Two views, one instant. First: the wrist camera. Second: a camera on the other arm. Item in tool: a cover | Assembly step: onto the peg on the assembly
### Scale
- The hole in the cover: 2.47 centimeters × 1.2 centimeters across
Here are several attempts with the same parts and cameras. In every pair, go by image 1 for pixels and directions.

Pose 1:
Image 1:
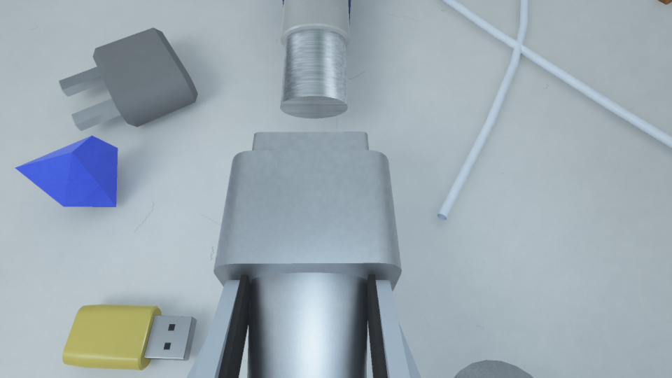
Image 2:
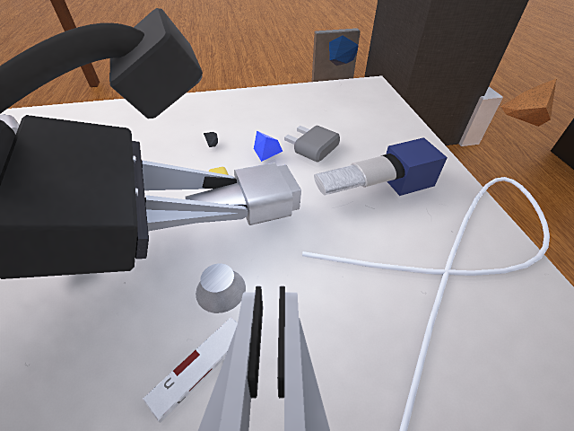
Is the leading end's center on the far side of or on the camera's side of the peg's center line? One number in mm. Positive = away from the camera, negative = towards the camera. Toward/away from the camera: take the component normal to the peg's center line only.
-5.1
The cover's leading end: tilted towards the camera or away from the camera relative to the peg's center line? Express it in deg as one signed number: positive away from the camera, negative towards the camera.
4
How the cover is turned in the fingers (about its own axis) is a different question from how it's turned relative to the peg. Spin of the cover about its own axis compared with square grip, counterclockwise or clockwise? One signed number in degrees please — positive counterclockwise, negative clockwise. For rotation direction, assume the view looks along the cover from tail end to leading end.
0
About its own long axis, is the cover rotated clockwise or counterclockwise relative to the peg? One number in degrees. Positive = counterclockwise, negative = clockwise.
0
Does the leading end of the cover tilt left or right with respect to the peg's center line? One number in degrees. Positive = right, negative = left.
0
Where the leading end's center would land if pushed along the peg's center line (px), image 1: (313, 97)

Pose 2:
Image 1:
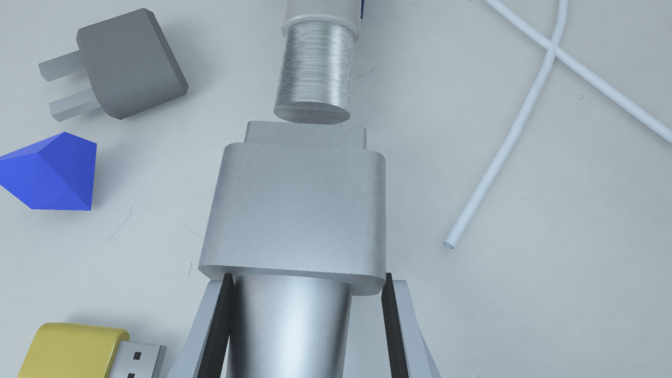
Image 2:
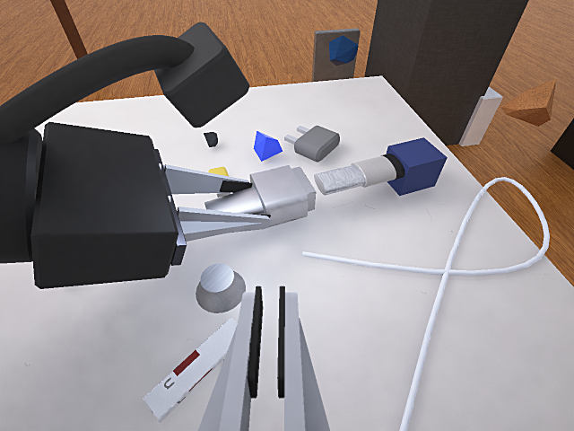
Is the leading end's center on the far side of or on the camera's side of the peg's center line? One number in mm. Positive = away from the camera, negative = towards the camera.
0.0
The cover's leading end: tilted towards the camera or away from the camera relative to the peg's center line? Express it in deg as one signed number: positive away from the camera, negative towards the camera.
0
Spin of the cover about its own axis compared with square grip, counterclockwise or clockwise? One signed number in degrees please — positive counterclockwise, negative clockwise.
0
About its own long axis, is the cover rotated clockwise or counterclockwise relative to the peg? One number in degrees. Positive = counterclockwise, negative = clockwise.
0
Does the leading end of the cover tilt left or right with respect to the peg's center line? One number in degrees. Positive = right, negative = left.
0
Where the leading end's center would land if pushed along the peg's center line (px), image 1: (311, 113)

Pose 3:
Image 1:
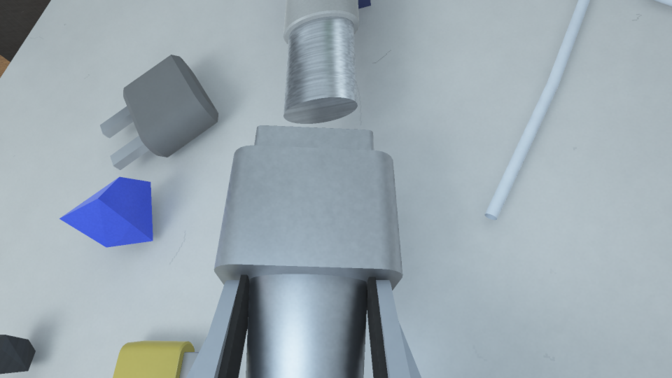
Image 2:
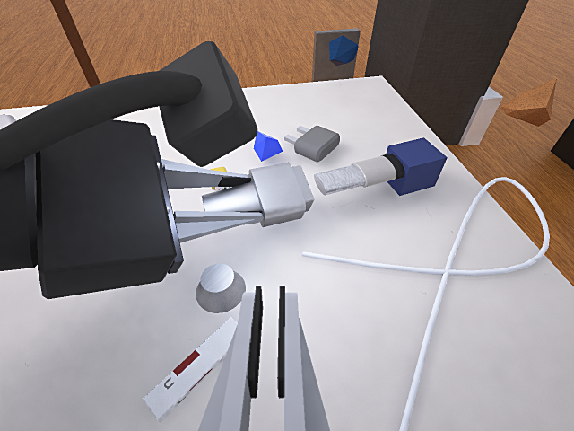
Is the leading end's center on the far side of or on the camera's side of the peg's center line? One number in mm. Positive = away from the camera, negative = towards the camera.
2.6
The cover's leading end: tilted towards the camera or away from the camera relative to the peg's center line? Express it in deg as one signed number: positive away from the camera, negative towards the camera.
3
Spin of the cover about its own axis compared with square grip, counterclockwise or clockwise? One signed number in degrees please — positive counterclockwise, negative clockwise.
-3
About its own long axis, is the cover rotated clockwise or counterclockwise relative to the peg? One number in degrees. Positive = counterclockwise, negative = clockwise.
-19
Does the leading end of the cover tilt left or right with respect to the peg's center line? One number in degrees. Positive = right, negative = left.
1
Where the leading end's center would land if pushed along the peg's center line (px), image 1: (315, 116)
